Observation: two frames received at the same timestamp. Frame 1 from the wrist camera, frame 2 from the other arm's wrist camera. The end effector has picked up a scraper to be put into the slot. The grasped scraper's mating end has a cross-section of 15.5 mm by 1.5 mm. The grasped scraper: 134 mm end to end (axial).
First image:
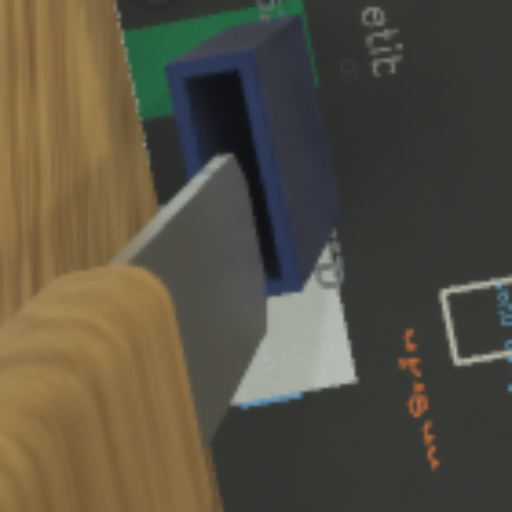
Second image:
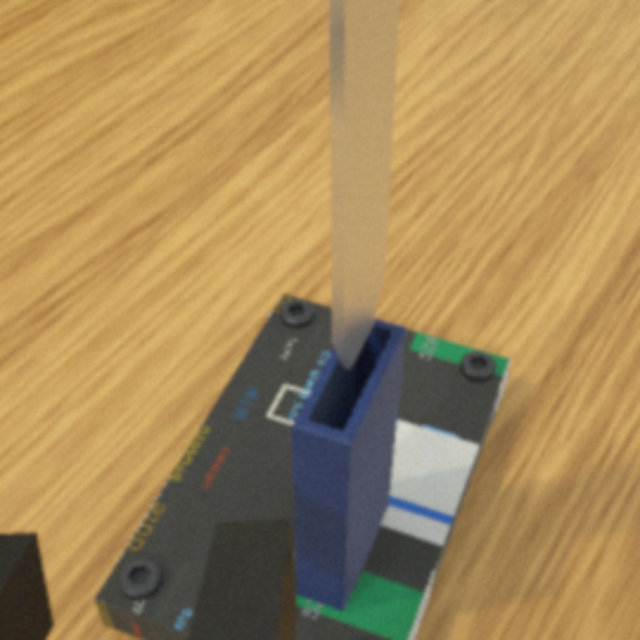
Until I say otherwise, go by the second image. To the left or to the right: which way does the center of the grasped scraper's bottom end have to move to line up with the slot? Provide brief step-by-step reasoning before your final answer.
Leading end at [359, 346], slot at [351, 372]
Gap along the axis ≈ 0.2 mm
Pushed straight in, it lands at [359, 347]
Its miss has a component of 6.1 px to the right
Scale that way ≈ 7.51 px/mm
Offset = 6.1 / 7.51 = 0.8 mm
Answer: left
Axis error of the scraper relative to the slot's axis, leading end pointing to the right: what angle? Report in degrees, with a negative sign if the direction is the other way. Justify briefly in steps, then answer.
Leading end at [359, 346]
30 mm back along its center line: [363, 162]
If it were straight, that would be at [367, 162]
The difference has a component of 4.0 px to the left
At about 9.05 px/mm, that's 4.0 / 9.05 = 0.4 mm
Its back end leans asin(0.4 / 30) = 1° that way, so its leading end points to the right
Answer: 1
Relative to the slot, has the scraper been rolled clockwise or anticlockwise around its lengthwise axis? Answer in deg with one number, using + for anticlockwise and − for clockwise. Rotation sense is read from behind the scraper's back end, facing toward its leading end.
-1
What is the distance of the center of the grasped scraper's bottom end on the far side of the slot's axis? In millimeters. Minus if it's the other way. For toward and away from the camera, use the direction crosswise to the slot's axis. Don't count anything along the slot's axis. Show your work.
Leading end at [359, 346], slot at [351, 372]
Gap along the axis ≈ 0.2 mm
Pushed straight in, it lands at [359, 347]
Its miss has a component of 25.8 px further from the camera
Scale that way ≈ 5.59 px/mm
Offset = 25.8 / 5.59 = 4.6 mm
Answer: 4.6
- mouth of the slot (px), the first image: [233, 179]
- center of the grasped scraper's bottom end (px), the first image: [251, 229]
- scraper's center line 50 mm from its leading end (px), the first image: [174, 340]
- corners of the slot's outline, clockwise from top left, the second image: [359, 320], [392, 329], [343, 430], [307, 419]
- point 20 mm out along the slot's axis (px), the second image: [356, 258]
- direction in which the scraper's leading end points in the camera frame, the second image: [-0.01, 0.65, 0.76]
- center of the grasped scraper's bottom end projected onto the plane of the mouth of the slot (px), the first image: [251, 229]
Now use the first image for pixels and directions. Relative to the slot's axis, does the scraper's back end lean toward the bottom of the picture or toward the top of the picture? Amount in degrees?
up, 1 deg
